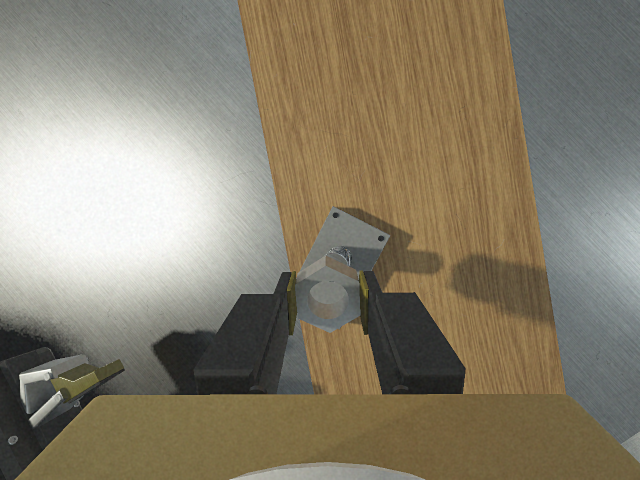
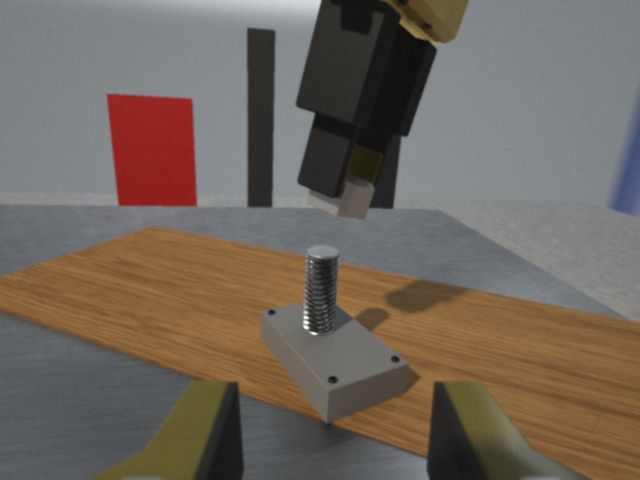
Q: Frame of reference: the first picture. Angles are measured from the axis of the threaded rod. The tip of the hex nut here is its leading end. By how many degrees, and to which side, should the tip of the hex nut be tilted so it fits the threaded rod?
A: 7° to the right

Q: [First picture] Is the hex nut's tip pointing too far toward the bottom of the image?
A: No

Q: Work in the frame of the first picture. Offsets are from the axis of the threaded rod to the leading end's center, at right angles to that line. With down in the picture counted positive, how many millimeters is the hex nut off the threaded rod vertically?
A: 6.5 mm

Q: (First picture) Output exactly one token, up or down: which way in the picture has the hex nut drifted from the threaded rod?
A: down
